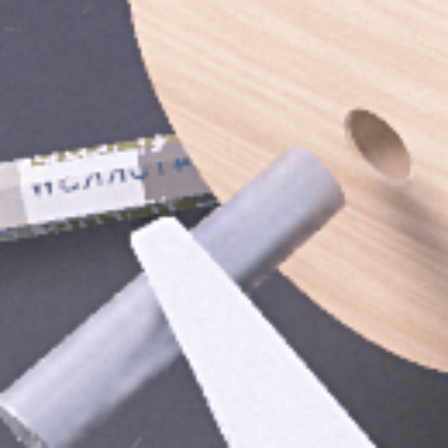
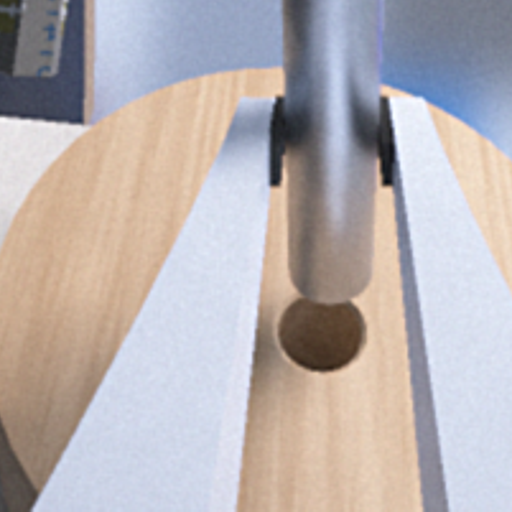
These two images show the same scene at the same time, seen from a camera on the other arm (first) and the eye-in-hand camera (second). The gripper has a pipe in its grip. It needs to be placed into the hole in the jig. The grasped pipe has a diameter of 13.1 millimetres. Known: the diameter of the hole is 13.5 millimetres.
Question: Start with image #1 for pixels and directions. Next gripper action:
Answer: Swing the pipe's back end 2 degrees toward the top of the picture and 8 degrees toward the viewer, pivoting on its tip. Move the pipe 2.5 mm toward the bottom of the picture and 2.0 mm toward the viewer. Then slide it straight in.
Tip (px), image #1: (315, 178)
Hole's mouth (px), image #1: (377, 148)
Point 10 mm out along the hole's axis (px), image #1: (336, 181)
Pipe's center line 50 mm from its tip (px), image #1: (76, 388)
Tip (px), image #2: (330, 267)
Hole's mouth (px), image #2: (320, 329)
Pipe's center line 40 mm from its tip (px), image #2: (332, 67)
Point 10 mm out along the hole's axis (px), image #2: (329, 291)
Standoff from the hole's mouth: 11.3 mm
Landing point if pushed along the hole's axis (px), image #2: (321, 311)
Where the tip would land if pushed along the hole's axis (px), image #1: (363, 140)

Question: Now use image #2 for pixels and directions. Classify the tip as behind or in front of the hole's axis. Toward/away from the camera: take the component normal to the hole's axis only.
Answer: Behind

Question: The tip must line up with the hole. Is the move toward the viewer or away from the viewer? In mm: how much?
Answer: Toward, 3.2 mm
